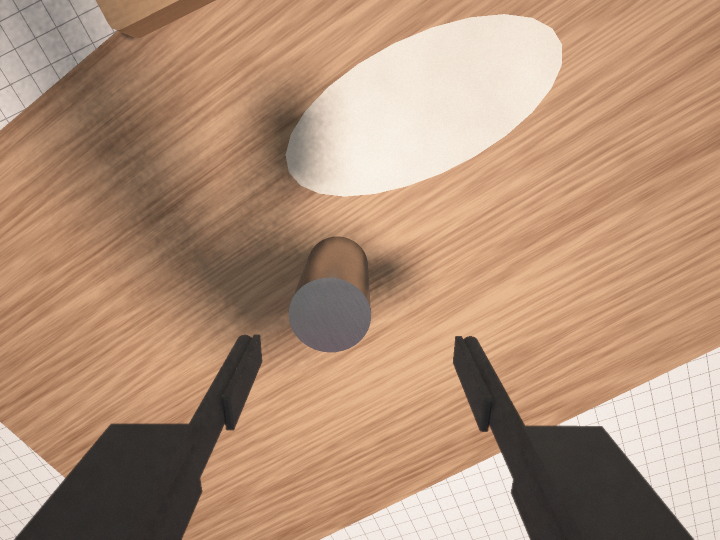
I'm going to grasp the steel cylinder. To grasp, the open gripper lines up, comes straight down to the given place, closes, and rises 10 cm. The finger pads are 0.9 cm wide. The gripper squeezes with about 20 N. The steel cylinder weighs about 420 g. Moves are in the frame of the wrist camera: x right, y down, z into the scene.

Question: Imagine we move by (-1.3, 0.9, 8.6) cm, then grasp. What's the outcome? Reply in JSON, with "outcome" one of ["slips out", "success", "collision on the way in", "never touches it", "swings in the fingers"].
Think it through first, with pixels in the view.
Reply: Open fingertips: (276, 333) and (387, 334)
Their height above the table: 3.0 cm
Way in: clear.
Between the pads: nothing. They close 0.5 cm to the side of it.
Answer: {"outcome": "never touches it"}

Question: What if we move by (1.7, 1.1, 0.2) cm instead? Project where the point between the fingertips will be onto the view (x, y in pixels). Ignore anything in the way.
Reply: (417, 386)
